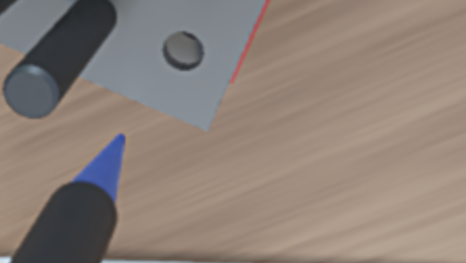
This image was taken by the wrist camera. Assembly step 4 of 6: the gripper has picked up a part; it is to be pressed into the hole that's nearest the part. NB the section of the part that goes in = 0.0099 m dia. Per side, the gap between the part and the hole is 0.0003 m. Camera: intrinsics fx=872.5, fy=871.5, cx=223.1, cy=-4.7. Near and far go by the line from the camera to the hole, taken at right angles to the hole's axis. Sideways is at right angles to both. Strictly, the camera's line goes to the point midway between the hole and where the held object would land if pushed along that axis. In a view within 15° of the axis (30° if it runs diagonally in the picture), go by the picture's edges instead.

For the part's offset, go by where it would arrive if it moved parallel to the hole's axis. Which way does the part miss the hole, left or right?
left
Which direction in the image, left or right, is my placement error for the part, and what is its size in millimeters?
Left, 3 mm
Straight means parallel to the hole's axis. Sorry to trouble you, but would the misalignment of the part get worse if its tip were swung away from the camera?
Yes
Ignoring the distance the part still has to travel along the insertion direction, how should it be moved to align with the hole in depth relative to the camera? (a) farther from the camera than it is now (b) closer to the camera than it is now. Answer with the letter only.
b
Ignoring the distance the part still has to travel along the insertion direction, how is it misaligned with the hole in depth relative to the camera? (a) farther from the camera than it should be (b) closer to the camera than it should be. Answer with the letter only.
a
